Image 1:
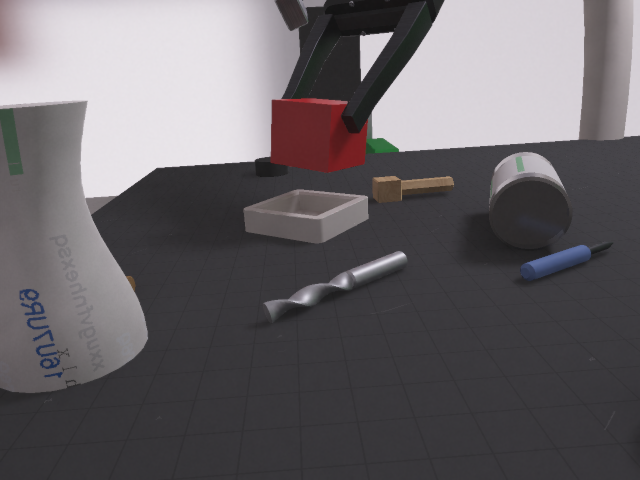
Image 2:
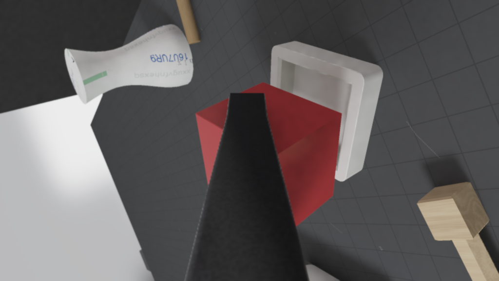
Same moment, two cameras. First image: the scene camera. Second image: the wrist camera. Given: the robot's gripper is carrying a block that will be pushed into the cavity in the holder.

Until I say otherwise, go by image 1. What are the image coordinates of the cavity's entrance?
[306, 202]

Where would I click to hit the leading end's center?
[318, 163]

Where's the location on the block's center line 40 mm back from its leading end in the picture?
[320, 112]

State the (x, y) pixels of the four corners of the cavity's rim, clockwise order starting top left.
[256, 207], [299, 191], [355, 197], [315, 215]

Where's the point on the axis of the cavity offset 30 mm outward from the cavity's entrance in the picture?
[304, 165]

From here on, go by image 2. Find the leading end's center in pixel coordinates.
[298, 138]

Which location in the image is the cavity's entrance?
[307, 112]

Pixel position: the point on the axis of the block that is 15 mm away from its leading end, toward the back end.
[280, 149]

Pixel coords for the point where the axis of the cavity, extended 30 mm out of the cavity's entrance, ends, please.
[273, 126]

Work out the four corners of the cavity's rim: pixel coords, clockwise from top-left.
[279, 59], [349, 85], [335, 167], [275, 132]

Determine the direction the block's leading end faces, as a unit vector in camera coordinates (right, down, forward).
[0.74, -0.42, 0.52]

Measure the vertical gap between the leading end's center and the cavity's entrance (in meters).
0.0278 m

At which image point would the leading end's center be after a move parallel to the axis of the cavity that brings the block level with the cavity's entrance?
[329, 123]

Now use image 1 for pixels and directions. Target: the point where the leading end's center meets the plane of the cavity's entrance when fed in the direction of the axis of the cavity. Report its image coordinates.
[320, 197]

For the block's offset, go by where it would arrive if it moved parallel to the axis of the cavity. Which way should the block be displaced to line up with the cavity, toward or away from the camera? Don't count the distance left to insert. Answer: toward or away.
toward

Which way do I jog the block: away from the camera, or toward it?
toward

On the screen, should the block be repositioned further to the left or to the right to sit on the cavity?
It should be repositioned further to the left.

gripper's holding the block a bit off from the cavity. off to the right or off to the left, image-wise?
to the right

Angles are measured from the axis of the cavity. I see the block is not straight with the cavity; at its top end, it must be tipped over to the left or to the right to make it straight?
It must be tipped to the left.

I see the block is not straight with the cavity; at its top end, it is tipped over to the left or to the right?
It is tipped to the right.
